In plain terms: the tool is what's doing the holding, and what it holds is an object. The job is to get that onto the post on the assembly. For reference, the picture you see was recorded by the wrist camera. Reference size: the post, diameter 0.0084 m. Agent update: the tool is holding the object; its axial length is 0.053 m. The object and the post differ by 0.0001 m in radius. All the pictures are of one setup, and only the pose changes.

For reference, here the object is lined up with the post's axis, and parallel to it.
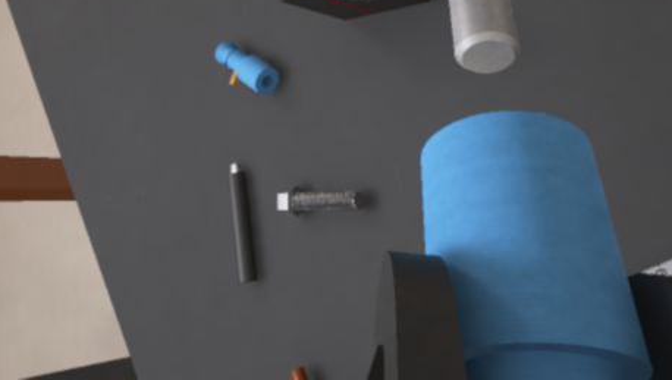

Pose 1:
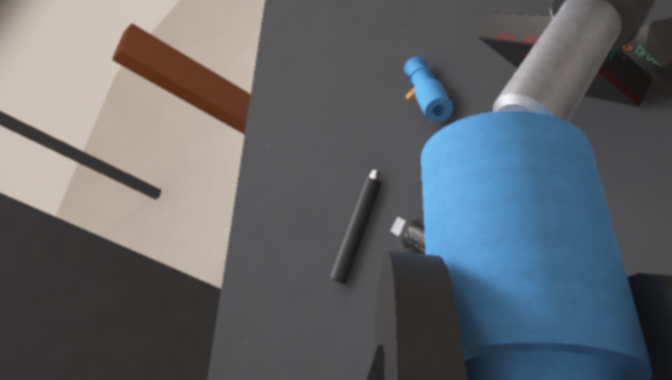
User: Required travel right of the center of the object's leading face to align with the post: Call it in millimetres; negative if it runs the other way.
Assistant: 0
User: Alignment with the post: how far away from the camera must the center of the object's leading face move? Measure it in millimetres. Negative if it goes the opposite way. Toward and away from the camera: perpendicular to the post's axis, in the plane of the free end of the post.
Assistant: 0

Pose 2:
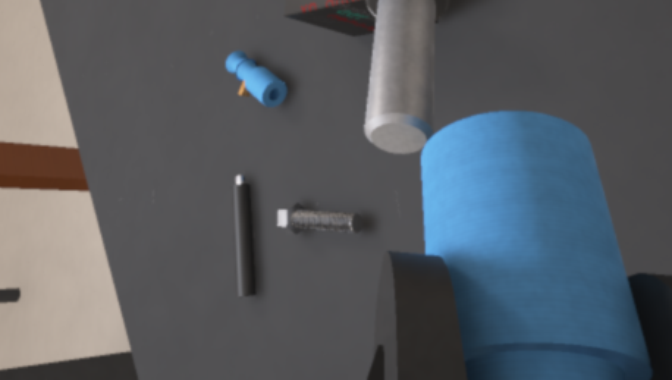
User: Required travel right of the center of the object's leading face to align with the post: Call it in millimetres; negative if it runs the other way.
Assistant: -12

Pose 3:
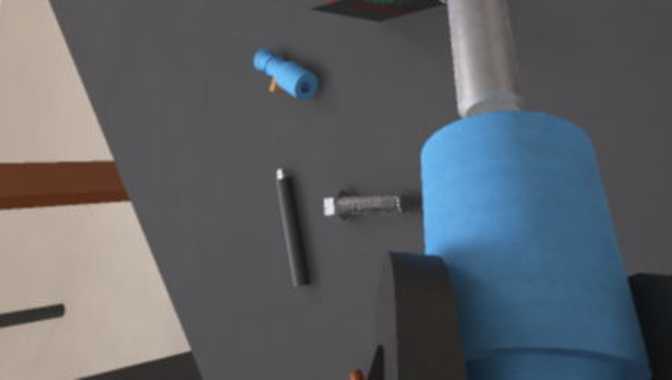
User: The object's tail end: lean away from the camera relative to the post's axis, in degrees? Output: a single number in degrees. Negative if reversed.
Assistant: 0
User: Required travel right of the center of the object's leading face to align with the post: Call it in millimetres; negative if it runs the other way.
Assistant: -1
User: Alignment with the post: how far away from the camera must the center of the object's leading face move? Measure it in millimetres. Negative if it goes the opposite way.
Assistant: 4
